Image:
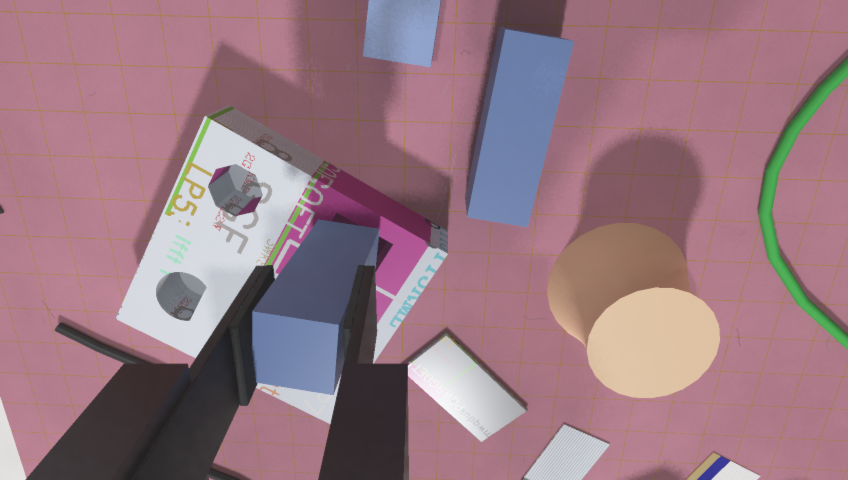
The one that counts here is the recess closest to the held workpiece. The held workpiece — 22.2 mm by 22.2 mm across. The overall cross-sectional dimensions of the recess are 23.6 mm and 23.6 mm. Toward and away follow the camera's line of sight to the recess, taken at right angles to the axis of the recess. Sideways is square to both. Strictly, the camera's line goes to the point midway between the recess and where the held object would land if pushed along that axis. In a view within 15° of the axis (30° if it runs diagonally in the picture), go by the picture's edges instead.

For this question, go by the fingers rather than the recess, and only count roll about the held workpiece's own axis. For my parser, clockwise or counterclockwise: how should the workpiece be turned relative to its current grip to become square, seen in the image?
counterclockwise
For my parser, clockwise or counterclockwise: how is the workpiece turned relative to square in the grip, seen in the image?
clockwise
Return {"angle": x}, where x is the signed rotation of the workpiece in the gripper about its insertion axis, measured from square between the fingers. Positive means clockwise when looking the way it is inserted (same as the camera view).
{"angle": 7}
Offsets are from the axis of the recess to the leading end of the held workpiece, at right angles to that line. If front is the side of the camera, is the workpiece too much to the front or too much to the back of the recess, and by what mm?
Too much to the front, 1.6 mm.
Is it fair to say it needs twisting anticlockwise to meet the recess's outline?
No
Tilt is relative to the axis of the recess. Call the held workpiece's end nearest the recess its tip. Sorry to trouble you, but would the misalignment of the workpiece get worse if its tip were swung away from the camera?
No
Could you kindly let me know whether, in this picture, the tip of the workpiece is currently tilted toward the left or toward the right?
The tip is tilted toward the right.
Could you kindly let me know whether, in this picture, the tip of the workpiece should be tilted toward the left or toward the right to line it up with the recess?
The tip should be tilted toward the left.
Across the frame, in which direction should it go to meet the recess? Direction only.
right
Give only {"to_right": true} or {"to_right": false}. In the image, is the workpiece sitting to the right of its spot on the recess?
{"to_right": false}
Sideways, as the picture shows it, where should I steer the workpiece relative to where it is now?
Further right
